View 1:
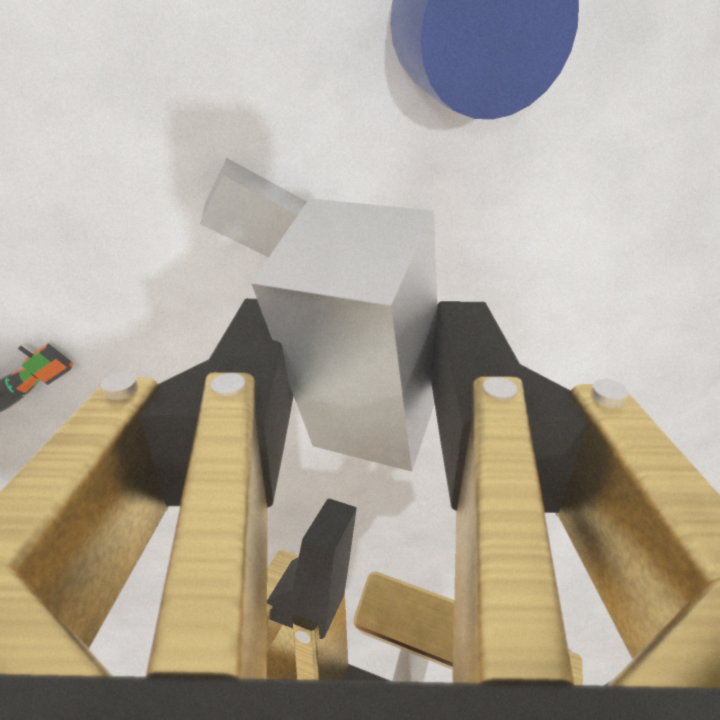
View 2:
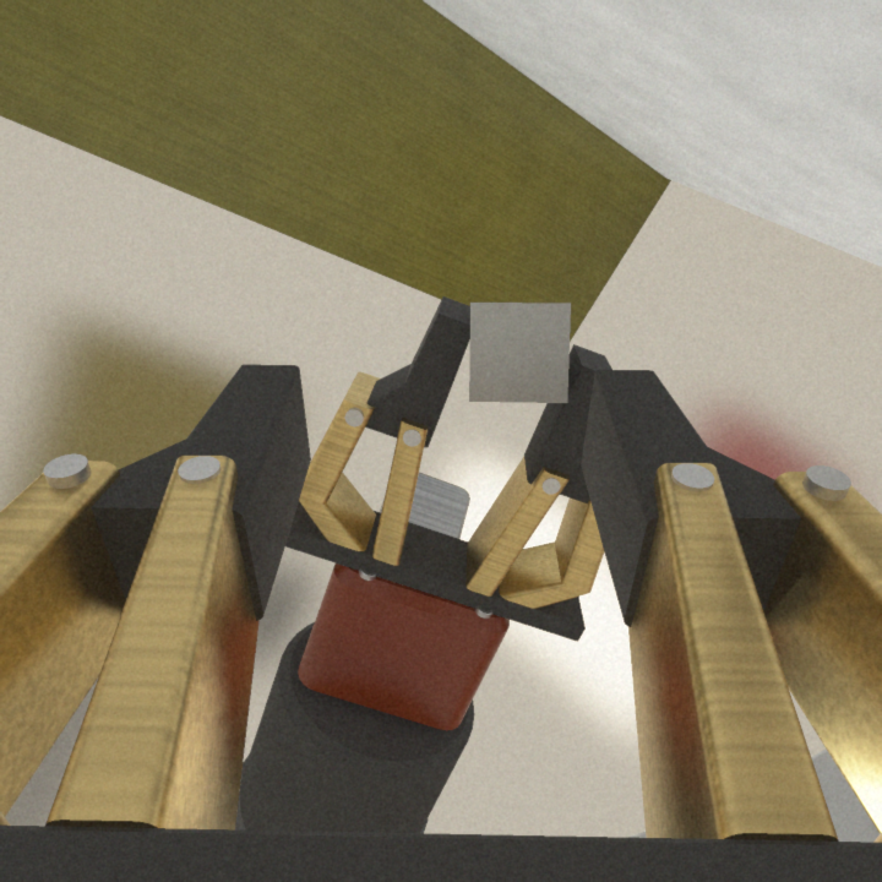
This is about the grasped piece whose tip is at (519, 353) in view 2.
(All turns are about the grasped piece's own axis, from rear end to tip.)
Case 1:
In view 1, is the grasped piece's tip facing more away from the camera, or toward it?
Away
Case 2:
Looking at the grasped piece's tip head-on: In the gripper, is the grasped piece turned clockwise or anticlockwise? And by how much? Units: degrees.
Anticlockwise, 19°
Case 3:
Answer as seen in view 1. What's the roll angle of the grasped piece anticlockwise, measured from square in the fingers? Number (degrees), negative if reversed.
-19
